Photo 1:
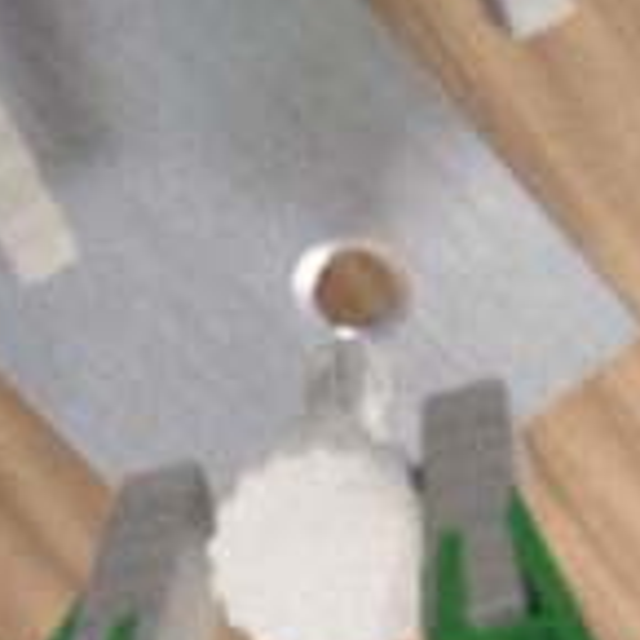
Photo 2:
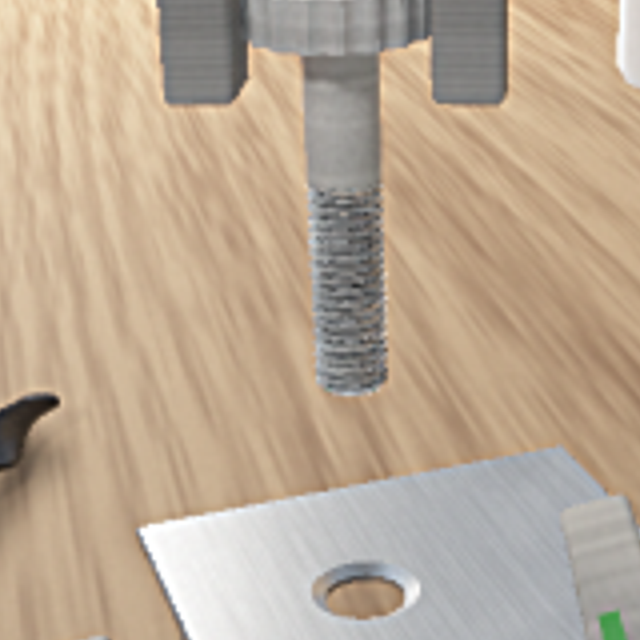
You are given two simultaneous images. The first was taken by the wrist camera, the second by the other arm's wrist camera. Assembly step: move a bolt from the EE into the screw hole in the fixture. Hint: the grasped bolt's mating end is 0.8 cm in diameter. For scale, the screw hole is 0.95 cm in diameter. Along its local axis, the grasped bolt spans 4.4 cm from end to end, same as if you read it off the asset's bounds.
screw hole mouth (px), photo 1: (353, 292)
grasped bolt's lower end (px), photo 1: (348, 371)
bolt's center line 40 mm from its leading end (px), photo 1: (331, 540)
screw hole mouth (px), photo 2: (365, 590)
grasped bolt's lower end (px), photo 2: (352, 381)
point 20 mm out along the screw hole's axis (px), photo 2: (359, 436)
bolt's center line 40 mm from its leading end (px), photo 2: (338, 18)
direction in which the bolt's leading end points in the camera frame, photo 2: [0.02, 0.83, 0.56]
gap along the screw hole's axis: 26.9 mm
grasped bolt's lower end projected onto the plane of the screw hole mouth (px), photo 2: (360, 591)
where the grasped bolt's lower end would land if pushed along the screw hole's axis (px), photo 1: (356, 287)
